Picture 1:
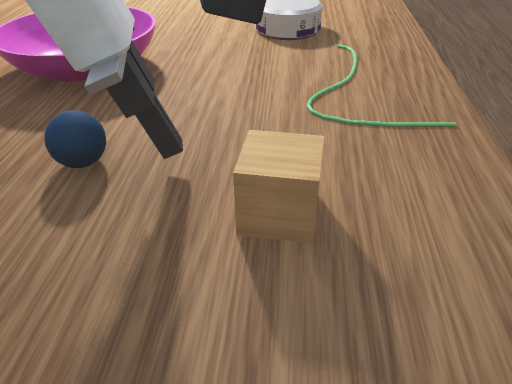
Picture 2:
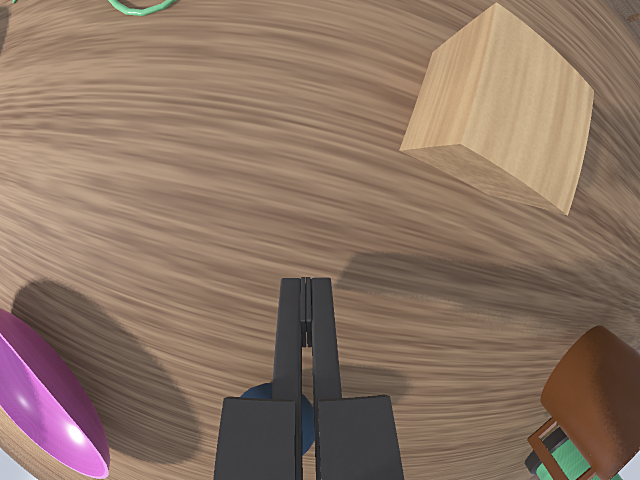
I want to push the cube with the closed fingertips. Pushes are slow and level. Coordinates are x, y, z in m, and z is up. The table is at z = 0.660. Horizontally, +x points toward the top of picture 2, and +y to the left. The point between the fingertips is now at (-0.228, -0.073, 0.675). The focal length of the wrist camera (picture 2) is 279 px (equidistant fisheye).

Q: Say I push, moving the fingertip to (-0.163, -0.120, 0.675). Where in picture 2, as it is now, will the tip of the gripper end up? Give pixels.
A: (441, 110)

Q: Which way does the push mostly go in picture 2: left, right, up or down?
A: up

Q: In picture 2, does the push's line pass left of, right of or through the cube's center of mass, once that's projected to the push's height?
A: Left of it

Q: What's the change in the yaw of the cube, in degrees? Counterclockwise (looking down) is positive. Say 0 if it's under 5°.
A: -29
